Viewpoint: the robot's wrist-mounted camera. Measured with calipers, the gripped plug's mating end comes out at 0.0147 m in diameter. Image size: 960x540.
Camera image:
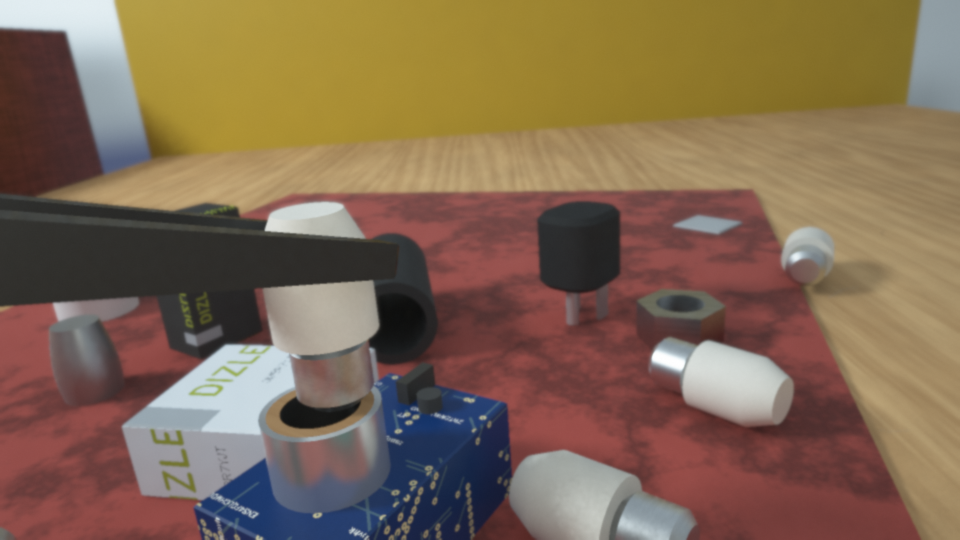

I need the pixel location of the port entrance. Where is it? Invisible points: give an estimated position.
(320, 406)

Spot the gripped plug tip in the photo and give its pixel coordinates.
(337, 397)

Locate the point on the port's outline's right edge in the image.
(360, 398)

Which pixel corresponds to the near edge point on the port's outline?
(323, 427)

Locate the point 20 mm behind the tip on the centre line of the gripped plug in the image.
(321, 301)

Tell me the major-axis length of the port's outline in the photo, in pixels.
83

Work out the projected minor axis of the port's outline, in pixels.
39

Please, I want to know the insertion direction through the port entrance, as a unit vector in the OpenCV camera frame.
[0.07, 0.94, 0.32]

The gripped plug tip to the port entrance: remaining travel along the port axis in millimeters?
0.2 mm

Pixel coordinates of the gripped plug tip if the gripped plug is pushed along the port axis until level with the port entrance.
(337, 398)

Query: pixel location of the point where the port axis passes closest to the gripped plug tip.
(320, 406)

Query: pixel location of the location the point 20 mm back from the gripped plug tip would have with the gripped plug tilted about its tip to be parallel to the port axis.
(321, 301)

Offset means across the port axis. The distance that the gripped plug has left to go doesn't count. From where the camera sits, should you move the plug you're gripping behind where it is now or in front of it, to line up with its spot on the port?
In front

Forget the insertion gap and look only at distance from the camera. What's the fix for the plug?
Move it toward the camera.

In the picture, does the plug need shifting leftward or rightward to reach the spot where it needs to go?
It needs shifting leftward.

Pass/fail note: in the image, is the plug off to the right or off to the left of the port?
Off to the right
